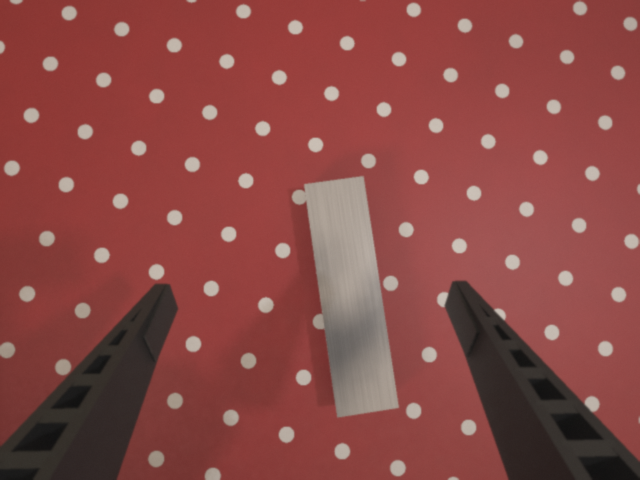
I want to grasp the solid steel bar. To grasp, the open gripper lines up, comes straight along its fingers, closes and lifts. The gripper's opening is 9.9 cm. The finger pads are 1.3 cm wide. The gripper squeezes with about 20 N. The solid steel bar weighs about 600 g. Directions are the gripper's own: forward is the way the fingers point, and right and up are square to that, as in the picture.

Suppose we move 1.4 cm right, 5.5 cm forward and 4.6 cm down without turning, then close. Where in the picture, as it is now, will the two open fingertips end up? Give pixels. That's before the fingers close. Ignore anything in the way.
(249, 283) and (422, 281)

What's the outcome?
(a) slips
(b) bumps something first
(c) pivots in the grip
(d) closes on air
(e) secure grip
e

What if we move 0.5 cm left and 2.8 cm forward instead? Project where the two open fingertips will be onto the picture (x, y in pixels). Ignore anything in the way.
(183, 247) and (415, 246)

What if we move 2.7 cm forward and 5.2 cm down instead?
(215, 330) and (408, 327)
